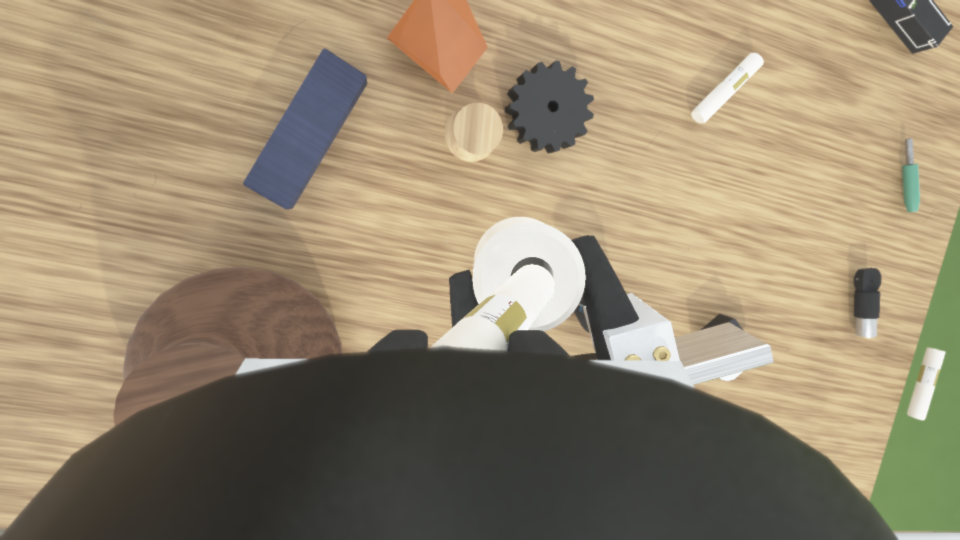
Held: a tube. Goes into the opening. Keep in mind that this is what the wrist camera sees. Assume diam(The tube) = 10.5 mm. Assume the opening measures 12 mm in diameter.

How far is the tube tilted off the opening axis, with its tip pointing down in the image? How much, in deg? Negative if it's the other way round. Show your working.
Tip at x=534, y=284
30 mm back along its center line: x=495, y=326
If it were straight, that would be at x=551, y=313
The difference has a component of 16.0 px down in the image
At about 5.21 px/mm, that's 16.0 / 5.21 = 3.1 mm
Its tail end leans asin(3.1 / 30) = 6° that way, so its tip points up in the image
=> -6
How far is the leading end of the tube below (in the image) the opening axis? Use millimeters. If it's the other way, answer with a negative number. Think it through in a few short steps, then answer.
Tip at x=534, y=284, opening at x=532, y=278
Gap along the axis ≈ 15.3 mm
Pushed straight in, it lands at x=528, y=274
Its miss has a component of 4.1 px up in the image
Scale that way ≈ 3.63 px/mm
Offset = 4.1 / 3.63 = 1.1 mm
=> -1.1
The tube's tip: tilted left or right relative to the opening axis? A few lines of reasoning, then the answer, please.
Tip at x=534, y=284
30 mm back along its center line: x=495, y=326
If it were straight, that would be at x=551, y=313
The difference has a component of 55.4 px left
At about 5.34 px/mm, that's 55.4 / 5.34 = 10.4 mm
Its tail end leans asin(10.4 / 30) = 20° that way, so its tip points right
=> right
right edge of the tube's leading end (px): x=553, y=286
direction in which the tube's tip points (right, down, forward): [0.34, -0.24, 0.91]
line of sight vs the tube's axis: 21°
